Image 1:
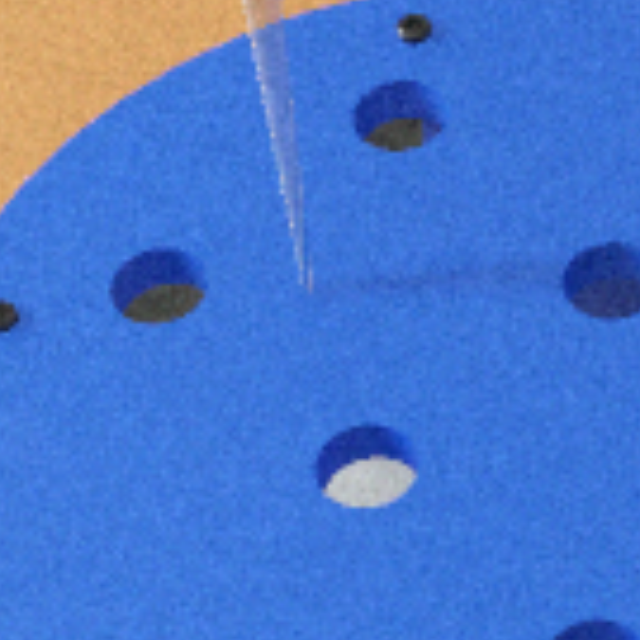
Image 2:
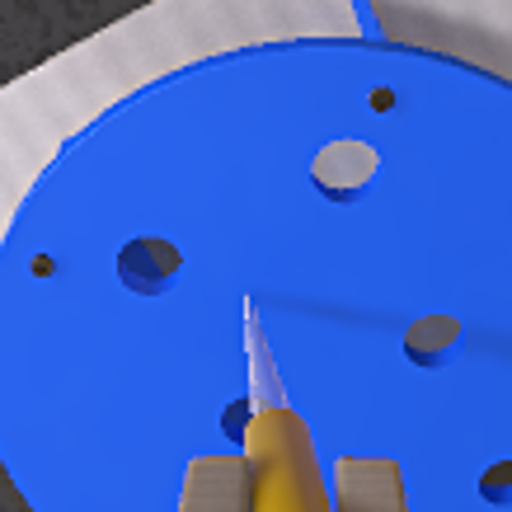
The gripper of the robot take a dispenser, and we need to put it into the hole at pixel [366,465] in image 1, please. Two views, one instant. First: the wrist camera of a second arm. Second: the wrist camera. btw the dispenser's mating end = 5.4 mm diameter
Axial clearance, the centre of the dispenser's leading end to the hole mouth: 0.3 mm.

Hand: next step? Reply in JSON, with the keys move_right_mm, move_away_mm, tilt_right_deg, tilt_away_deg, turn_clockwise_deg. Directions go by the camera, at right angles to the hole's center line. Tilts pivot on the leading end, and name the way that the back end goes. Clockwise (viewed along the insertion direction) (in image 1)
{"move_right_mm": 2.1, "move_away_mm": -25.8, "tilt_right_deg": -3, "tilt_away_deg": -11, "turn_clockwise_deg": 0}
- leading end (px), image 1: [308, 287]
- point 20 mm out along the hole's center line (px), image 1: [339, 337]
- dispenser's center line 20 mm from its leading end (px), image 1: [282, 127]
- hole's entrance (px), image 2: [251, 422]
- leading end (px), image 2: [247, 296]
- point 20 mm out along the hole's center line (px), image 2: [253, 493]
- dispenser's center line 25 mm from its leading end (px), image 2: [258, 350]
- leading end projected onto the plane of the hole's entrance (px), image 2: [247, 295]
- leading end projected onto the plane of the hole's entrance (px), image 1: [308, 289]
